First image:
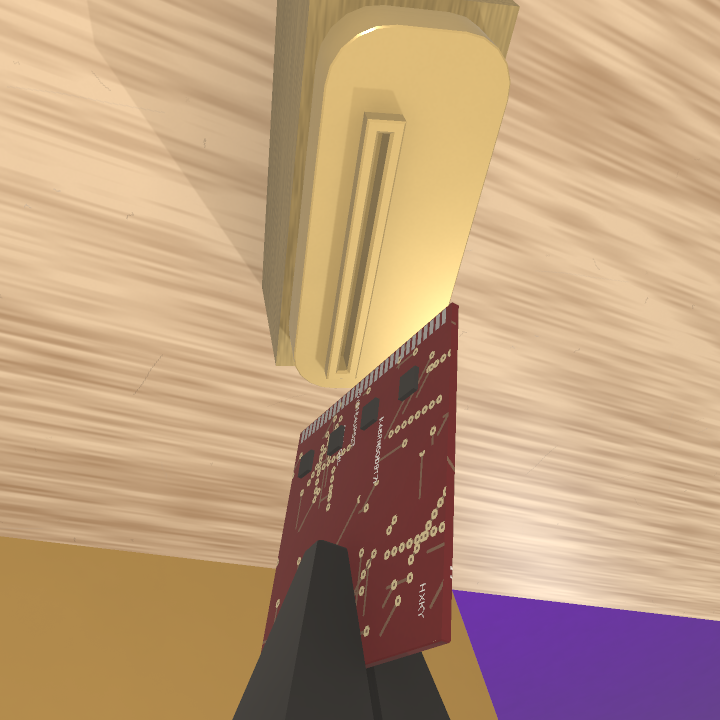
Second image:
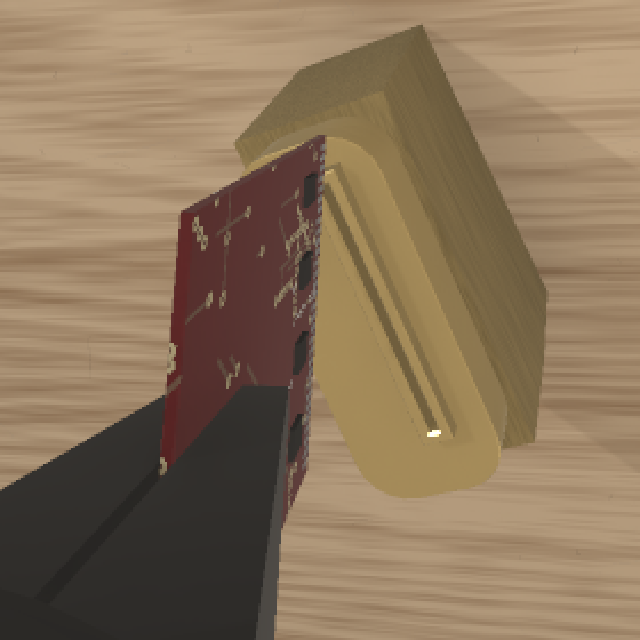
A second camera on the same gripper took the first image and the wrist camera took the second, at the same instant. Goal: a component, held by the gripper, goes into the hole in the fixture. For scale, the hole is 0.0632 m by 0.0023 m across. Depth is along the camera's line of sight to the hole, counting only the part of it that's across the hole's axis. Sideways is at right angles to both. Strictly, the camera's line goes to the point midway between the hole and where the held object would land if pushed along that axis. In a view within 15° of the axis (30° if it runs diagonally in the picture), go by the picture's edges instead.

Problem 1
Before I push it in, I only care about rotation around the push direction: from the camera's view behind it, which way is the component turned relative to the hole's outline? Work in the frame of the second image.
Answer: Clockwise
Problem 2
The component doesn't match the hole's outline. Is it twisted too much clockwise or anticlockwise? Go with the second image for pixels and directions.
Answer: clockwise
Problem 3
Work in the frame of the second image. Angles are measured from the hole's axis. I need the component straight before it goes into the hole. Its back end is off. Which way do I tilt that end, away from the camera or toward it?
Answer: Away from the camera.
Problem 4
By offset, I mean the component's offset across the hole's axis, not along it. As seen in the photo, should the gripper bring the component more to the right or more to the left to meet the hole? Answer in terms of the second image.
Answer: It should bring it more to the right.
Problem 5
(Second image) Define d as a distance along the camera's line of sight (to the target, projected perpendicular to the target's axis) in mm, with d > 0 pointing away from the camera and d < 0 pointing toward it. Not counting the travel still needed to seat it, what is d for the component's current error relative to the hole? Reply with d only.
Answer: -10
